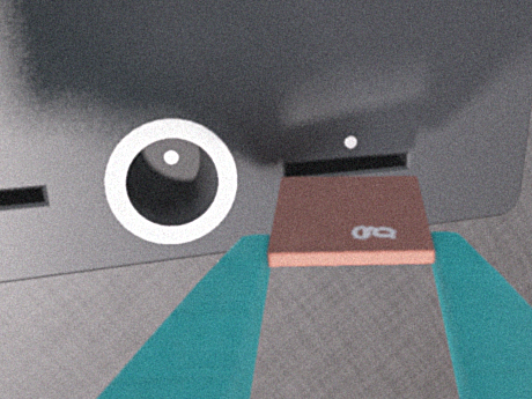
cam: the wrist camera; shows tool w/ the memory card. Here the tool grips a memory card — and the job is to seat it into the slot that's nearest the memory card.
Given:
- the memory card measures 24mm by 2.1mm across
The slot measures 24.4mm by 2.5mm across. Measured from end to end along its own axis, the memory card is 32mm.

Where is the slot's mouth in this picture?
(349, 166)

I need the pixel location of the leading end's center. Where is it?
(349, 181)

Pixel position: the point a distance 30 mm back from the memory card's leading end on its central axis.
(351, 253)

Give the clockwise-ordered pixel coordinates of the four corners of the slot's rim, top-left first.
(287, 165), (408, 154), (407, 166), (287, 179)

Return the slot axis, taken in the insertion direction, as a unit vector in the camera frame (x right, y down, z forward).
[-0.45, -0.46, 0.77]

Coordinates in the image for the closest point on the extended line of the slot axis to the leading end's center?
(365, 178)

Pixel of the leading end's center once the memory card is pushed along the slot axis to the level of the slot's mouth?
(334, 169)

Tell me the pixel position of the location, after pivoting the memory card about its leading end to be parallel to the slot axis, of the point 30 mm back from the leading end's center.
(427, 245)

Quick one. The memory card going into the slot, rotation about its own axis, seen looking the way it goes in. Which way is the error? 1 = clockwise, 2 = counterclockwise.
2

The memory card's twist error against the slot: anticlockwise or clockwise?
The twist error is anticlockwise.

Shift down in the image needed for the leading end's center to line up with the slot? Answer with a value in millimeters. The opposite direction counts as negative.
-0.1

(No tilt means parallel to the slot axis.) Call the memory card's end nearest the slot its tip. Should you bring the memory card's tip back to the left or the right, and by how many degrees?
The left, 22°

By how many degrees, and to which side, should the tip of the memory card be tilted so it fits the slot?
22° to the left
